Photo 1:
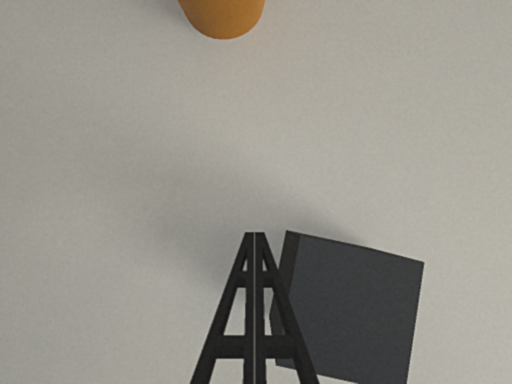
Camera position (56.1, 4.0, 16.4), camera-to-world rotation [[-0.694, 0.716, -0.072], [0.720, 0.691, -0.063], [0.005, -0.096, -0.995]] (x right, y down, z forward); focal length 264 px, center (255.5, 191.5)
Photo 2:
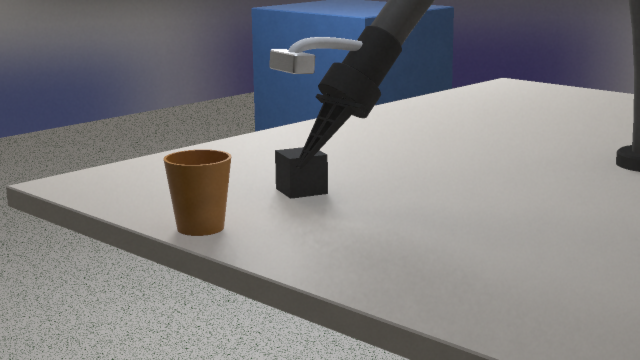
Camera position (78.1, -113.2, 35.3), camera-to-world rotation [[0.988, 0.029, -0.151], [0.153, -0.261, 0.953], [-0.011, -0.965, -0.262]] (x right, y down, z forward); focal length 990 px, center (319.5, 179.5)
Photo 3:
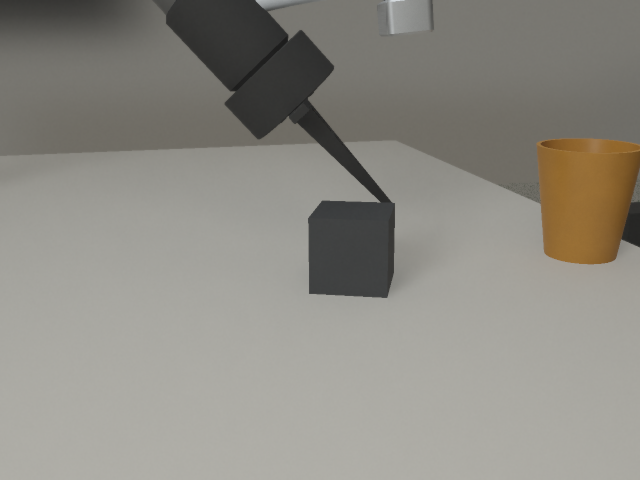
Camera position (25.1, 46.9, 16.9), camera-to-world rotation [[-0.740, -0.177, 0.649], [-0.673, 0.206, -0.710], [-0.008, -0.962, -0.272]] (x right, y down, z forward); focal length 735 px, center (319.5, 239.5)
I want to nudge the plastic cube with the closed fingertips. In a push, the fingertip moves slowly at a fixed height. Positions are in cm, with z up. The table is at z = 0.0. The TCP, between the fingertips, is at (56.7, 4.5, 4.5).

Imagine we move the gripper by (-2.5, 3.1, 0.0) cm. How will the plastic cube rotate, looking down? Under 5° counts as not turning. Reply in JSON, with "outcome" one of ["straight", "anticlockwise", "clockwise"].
{"outcome": "clockwise"}
